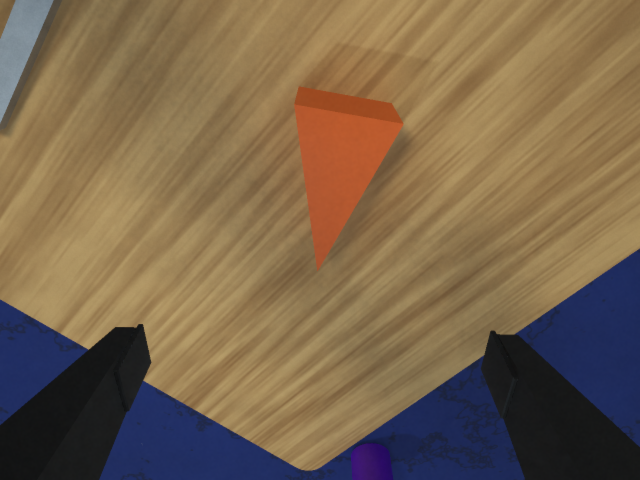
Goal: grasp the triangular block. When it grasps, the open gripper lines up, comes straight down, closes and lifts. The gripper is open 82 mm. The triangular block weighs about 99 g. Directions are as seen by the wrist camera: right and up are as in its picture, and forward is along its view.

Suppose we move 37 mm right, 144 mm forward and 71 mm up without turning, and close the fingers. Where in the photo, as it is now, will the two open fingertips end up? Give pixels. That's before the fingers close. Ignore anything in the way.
(312, 157) and (458, 160)

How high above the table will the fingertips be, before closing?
20 mm

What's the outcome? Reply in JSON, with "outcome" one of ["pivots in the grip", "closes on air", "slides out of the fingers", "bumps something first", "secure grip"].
{"outcome": "bumps something first"}
